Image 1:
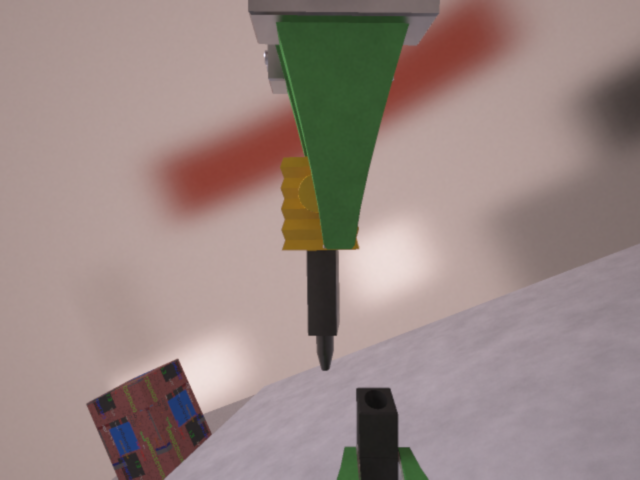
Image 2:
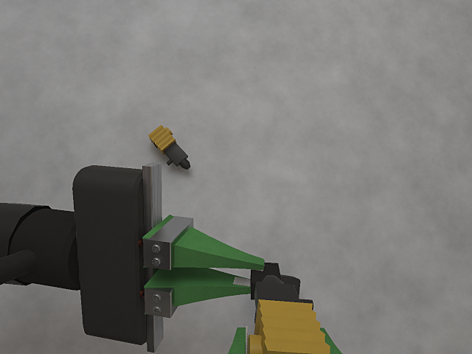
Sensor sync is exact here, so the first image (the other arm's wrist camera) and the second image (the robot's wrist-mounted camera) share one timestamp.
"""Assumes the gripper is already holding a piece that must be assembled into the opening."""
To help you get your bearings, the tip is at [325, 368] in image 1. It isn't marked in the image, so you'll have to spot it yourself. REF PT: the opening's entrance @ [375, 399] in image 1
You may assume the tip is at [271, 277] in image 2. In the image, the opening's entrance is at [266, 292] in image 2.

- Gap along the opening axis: 0.009 m
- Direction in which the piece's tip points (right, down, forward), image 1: [0.02, 1.00, 0.02]

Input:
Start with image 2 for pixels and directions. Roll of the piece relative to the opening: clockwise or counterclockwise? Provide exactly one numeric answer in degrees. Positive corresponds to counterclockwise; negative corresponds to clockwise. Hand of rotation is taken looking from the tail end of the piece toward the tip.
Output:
-3

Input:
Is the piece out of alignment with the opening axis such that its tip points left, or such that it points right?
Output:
Left

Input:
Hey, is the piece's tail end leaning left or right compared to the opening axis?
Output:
Right
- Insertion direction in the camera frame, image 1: [0.02, 1.00, 0.08]

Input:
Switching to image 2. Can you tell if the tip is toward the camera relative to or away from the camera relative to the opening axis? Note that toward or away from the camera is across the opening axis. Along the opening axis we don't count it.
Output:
Toward

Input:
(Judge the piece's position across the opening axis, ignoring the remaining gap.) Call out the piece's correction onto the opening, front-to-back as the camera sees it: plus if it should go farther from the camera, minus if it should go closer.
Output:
+14 mm
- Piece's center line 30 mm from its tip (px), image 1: [323, 266]
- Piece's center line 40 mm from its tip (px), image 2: [284, 332]
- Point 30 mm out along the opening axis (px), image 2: [269, 330]

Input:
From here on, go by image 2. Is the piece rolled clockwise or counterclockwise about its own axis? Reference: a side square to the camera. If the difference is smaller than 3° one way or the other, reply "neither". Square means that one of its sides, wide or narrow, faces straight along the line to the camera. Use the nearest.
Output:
Clockwise
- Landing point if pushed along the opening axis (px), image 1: [326, 397]
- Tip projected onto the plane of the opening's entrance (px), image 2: [269, 268]

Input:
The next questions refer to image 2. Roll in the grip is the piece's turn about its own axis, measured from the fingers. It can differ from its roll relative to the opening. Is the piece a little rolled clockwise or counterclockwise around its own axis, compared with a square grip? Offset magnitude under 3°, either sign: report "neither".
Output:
Clockwise
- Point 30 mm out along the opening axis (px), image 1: [375, 298]

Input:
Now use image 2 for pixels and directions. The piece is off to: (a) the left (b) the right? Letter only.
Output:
b

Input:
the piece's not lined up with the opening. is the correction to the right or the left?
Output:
to the left

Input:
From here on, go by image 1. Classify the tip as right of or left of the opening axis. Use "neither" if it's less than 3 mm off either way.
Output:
Left

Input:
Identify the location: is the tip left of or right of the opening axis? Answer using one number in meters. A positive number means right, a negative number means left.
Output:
-0.015
